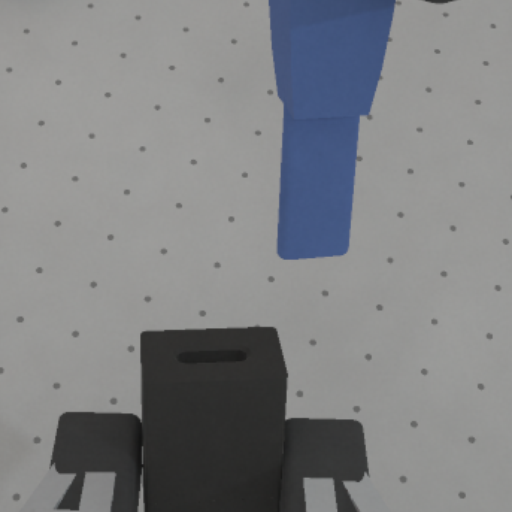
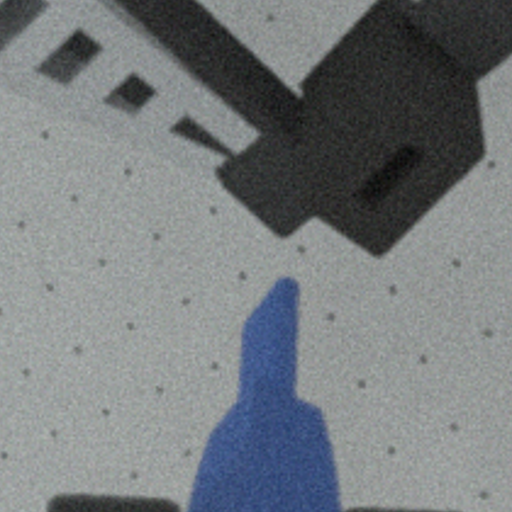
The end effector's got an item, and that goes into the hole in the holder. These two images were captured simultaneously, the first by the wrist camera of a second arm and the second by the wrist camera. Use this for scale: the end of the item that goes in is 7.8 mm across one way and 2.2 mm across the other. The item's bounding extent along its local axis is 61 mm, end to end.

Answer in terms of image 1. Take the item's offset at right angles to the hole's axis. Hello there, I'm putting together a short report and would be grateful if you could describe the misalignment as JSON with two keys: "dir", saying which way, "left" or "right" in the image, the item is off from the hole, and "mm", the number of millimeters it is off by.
{"dir": "right", "mm": 10.7}
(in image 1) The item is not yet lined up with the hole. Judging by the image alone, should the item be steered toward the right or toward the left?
Toward the left
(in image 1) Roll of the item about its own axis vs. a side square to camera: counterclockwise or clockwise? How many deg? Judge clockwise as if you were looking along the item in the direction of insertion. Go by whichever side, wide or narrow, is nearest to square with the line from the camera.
Counterclockwise, 18°
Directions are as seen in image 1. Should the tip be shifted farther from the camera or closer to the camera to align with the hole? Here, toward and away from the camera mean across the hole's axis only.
Farther
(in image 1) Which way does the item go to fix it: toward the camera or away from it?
Away from the camera, 5.0 mm.
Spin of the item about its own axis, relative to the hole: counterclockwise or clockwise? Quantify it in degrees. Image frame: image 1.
Counterclockwise, 6°
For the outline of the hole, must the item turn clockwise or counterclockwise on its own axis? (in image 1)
Clockwise
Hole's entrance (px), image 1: (212, 353)
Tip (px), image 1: (312, 253)
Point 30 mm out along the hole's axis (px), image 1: (216, 113)
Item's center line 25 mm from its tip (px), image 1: (328, 22)
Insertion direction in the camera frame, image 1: [-0.03, 0.87, 0.50]
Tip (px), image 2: (270, 306)
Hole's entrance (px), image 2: (391, 177)
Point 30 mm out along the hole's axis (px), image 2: (399, 365)
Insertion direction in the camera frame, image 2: [0.01, -0.57, 0.82]
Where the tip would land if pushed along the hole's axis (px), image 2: (275, 206)
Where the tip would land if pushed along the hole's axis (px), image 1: (303, 382)
